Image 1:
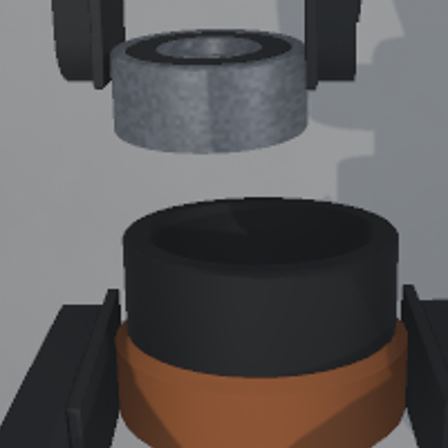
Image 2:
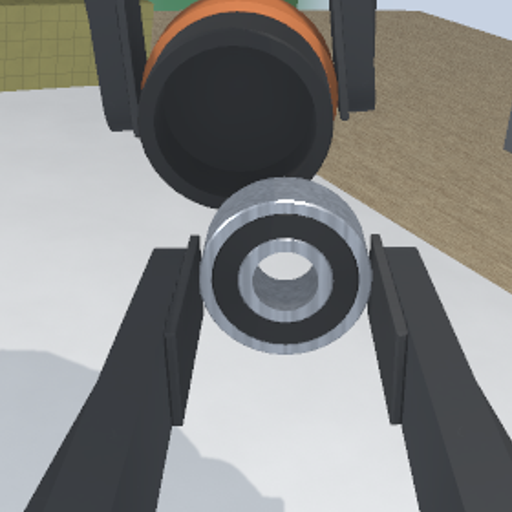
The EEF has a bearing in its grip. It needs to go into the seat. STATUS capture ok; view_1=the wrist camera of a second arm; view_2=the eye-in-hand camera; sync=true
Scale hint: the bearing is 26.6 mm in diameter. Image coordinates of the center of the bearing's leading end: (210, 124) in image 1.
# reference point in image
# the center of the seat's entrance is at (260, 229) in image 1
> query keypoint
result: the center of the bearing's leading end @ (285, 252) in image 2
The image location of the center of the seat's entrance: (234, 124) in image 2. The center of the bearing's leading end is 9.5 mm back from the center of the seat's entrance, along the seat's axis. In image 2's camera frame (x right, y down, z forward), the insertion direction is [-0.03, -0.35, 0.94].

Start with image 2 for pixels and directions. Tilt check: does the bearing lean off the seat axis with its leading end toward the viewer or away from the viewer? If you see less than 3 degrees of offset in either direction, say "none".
Away
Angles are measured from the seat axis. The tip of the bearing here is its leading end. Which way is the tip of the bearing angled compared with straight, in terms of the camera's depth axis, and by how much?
Away from the camera, 7°
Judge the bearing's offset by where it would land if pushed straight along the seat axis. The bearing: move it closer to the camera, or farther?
Closer
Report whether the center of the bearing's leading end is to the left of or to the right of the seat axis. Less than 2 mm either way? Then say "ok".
Right
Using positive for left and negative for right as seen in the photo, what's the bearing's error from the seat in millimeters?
-9.7 mm
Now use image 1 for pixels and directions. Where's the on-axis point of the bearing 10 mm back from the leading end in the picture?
(208, 53)
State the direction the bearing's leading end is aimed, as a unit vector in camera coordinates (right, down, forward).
[0.01, 0.96, 0.27]
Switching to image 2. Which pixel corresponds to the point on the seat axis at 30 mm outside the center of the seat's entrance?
(221, 208)
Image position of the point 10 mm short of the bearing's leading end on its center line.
(285, 279)
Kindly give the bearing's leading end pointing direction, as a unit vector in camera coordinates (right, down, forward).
[-0.03, -0.24, 0.97]
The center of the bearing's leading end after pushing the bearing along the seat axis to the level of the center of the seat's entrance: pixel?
(285, 225)
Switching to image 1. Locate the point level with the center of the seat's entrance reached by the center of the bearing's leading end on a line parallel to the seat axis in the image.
(211, 191)
